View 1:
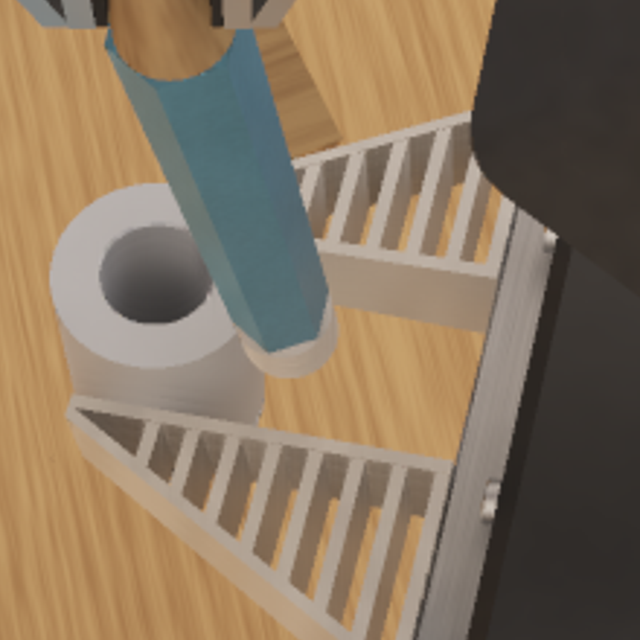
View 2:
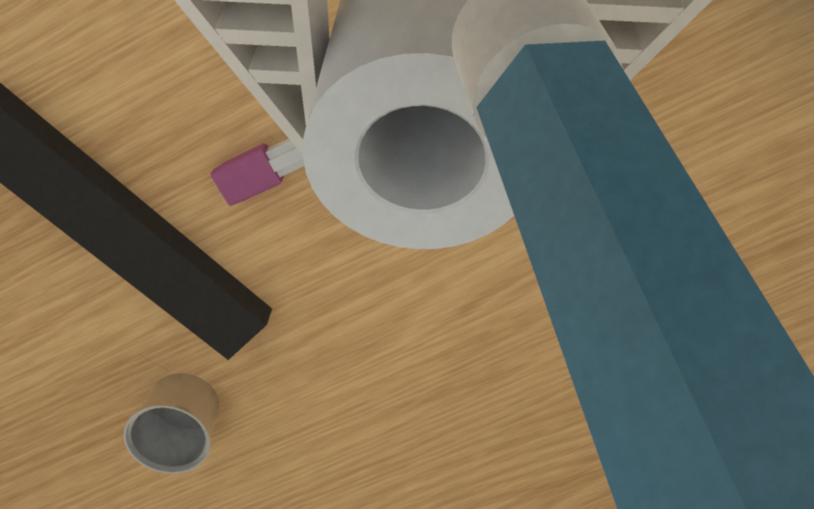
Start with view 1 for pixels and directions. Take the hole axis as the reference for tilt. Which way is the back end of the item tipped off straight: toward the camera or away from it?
The back end is tipped toward the camera.
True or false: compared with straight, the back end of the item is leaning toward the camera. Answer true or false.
true
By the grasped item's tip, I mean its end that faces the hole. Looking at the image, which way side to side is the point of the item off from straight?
Right
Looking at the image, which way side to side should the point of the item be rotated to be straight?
Left
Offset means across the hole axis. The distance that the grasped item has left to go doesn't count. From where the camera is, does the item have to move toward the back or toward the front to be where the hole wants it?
back
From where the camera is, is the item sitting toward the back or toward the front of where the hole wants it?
front
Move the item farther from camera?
Yes
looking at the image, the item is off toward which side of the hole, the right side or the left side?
the right side
